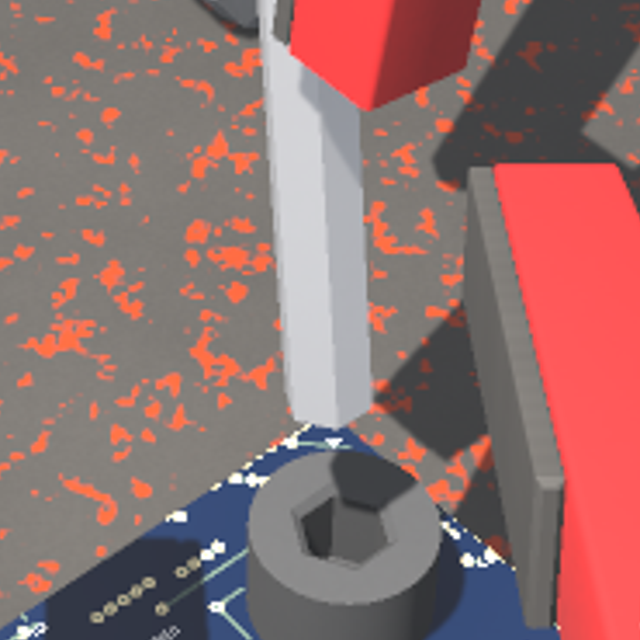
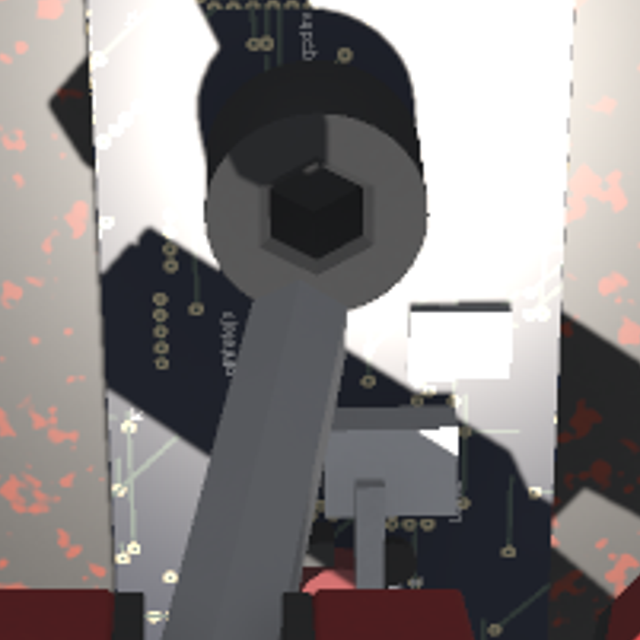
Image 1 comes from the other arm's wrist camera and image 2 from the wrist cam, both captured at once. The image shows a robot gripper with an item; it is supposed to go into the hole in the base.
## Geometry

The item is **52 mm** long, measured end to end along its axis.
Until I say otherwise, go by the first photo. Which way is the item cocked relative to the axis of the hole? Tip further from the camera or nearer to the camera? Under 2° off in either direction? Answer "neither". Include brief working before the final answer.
If it were straight, the item would be seen about 42° from end-on
It's seen about 48° from end-on
Its back end leans 48 - 42 = 6° further from the camera, so its tip points nearer to the camera
Answer: nearer
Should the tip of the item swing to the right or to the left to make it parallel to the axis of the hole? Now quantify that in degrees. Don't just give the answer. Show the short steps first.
Tip at (329, 403)
30 mm back along its center line: (311, 110)
If it were straight, that would be at (342, 134)
The difference has a component of 32.7 px to the left
At about 12.98 px/mm, that's 32.7 / 12.98 = 2.5 mm
Its back end leans asin(2.5 / 30) = 5° that way, so its tip points to the right
Answer: 5° left
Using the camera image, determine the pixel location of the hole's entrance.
(344, 524)
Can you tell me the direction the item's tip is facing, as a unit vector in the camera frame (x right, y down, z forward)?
[0.07, 0.84, 0.53]
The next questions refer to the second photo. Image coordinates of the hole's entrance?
(316, 216)
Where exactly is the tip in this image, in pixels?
(300, 324)
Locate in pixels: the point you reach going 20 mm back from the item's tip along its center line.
(266, 466)
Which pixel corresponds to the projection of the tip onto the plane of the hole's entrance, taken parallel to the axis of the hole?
(296, 230)
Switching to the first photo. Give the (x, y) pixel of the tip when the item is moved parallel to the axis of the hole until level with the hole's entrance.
(323, 520)
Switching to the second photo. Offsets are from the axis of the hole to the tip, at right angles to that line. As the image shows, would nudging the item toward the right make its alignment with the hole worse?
No
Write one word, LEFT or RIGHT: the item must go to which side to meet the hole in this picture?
RIGHT
